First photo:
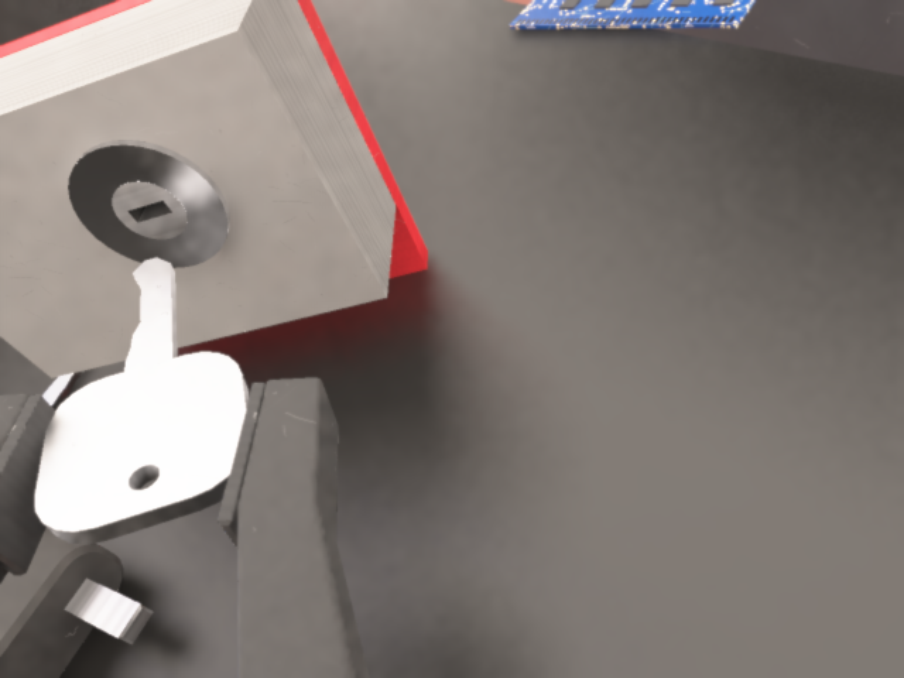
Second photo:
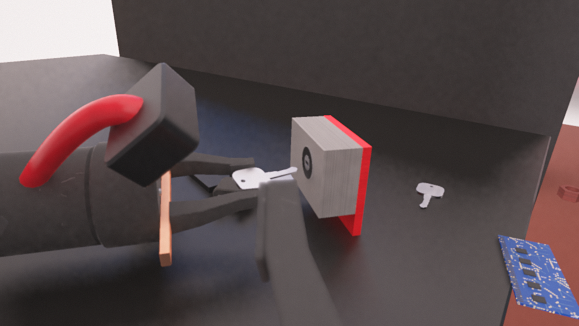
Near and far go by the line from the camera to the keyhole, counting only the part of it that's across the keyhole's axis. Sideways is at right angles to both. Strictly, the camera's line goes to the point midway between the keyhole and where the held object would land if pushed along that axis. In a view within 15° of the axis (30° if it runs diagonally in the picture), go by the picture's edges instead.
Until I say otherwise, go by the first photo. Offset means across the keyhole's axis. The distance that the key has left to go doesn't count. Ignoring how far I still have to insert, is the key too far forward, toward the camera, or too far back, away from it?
It's too far back.
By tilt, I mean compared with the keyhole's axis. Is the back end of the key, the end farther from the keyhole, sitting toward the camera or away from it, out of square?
Toward the camera
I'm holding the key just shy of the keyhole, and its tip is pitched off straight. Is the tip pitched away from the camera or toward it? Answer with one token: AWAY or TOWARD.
AWAY
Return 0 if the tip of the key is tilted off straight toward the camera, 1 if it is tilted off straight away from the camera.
1
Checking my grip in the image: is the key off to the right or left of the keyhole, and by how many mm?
Right, 4.0 mm
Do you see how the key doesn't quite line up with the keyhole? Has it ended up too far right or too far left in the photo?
It's ended up too far right.
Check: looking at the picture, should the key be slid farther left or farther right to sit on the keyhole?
Farther left
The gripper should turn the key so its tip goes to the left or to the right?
So the tip goes to the right.
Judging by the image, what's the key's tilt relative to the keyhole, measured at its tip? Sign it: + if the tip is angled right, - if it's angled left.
-11°
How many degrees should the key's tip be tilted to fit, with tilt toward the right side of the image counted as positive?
11°
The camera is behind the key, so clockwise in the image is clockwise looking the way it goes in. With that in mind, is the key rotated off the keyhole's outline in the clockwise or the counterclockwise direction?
It's rotated off in the clockwise direction.
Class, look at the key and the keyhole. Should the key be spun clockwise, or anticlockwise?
anticlockwise
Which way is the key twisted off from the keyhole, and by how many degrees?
Clockwise, 13°
